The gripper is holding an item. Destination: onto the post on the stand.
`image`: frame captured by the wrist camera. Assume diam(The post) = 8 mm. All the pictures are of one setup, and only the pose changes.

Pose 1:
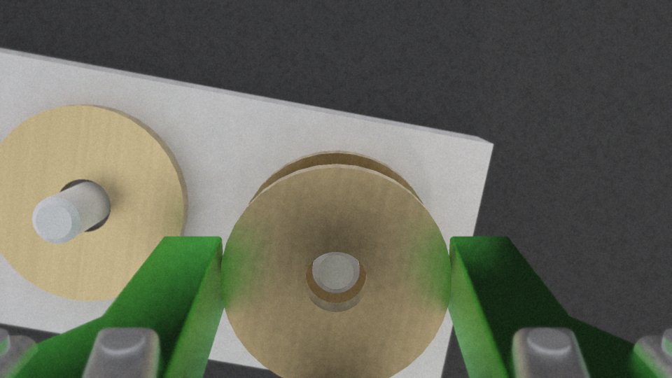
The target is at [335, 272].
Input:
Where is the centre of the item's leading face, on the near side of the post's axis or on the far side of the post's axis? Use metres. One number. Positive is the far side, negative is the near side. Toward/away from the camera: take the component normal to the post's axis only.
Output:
0.000
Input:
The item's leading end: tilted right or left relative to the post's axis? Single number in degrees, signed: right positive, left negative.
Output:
0.0

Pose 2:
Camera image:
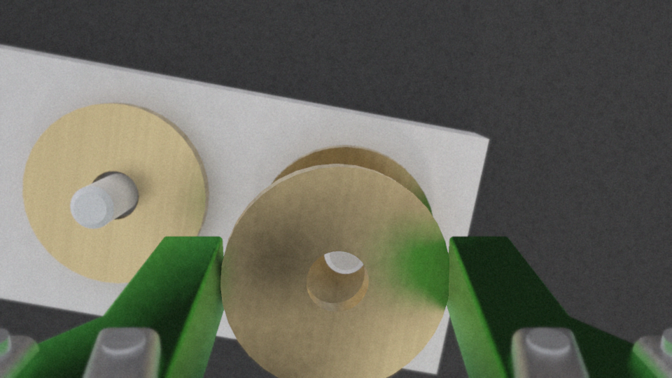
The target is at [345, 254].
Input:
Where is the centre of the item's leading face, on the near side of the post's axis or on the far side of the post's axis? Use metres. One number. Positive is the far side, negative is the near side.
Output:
0.000
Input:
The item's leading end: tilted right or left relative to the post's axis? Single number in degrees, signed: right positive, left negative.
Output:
-6.1

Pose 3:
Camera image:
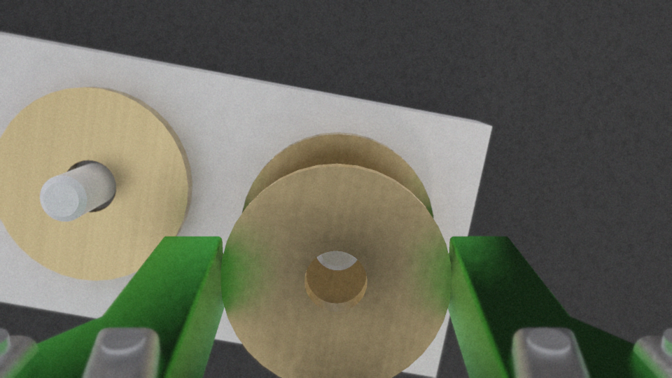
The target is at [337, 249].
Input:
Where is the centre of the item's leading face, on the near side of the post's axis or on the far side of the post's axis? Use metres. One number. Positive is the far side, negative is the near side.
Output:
0.003
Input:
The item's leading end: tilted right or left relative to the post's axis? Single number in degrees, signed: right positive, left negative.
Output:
1.0

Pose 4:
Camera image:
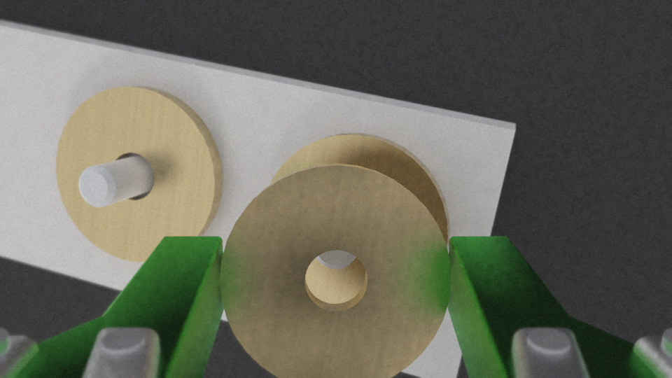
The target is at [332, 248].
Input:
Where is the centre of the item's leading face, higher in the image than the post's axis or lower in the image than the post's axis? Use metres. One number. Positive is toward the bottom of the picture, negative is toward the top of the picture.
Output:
0.003
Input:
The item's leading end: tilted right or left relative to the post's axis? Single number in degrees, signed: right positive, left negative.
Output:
-16.7

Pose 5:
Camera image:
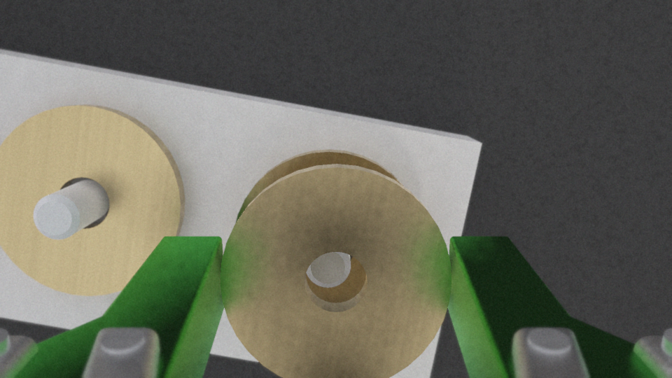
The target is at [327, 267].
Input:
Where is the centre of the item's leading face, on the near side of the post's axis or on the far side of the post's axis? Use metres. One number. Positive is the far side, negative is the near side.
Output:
0.000
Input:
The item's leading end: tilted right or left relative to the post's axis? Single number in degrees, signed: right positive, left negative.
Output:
0.0

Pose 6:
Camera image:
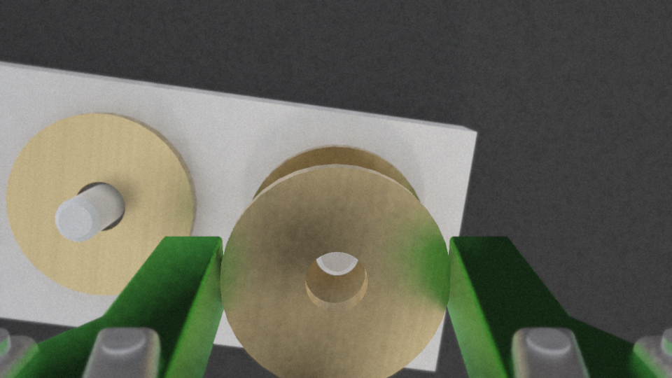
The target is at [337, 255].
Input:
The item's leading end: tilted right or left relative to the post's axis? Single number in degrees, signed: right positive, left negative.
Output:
-2.1

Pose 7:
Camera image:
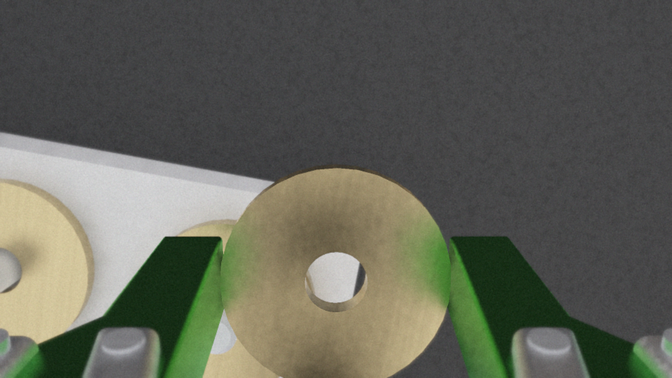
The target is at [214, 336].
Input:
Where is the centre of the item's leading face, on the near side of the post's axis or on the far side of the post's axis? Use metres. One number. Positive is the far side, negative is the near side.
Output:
-0.021
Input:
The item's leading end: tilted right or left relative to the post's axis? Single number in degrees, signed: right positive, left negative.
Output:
-1.4
